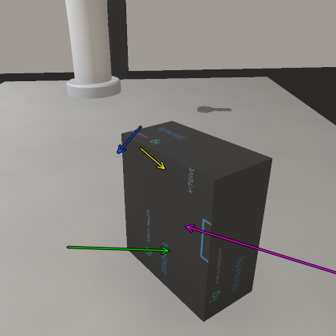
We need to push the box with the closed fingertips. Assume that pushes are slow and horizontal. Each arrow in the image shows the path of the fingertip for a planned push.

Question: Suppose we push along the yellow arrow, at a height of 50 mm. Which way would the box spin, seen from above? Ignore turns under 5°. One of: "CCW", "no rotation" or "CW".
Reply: no rotation
